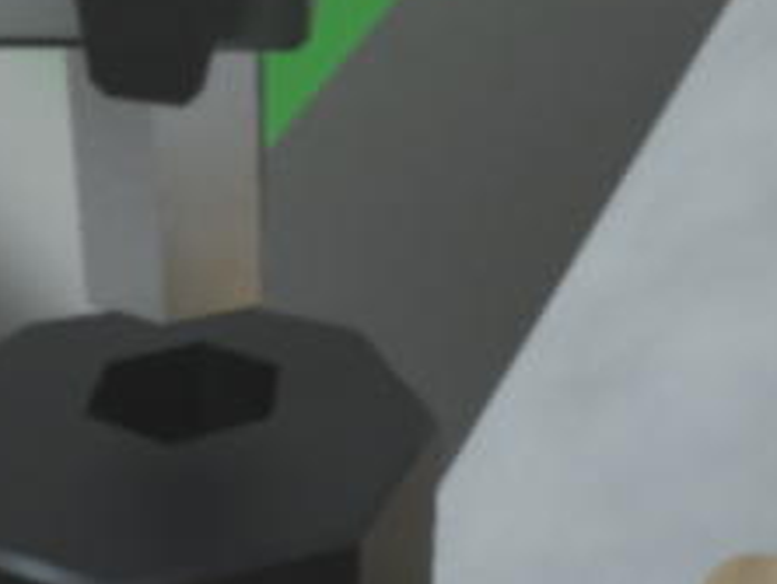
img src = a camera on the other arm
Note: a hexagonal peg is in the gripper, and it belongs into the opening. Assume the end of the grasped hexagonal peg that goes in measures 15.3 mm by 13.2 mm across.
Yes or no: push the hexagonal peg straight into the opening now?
Yes. It's lined up and straight, so slide it straight in.
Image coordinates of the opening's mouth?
(185, 388)
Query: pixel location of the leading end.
(180, 287)
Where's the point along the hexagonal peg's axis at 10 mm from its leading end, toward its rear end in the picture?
(174, 166)
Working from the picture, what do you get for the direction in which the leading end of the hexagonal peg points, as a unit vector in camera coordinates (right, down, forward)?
[-0.01, 0.92, 0.38]
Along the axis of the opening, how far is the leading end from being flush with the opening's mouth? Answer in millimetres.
9.2 mm
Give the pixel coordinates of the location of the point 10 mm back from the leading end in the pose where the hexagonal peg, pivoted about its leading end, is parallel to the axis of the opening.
(174, 166)
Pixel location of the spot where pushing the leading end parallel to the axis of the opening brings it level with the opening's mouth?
(185, 388)
